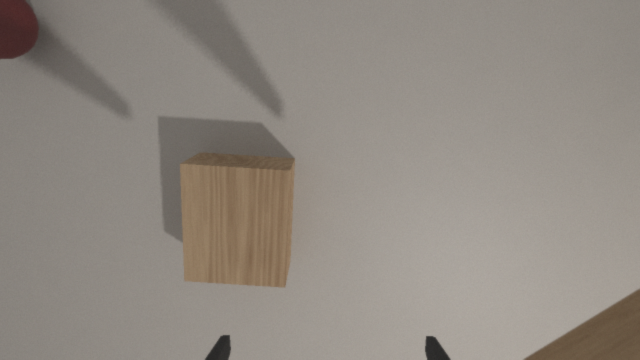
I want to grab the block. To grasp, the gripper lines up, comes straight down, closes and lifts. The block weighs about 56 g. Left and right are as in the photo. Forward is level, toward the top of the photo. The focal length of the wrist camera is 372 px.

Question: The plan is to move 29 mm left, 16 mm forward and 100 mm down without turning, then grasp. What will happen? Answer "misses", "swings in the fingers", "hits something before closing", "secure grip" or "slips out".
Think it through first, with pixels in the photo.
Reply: Open fingertips: (221, 199) and (331, 199)
Their height above the table: -4 mm
Way in: a finger hits the block at (204, 224).
Answer: hits something before closing
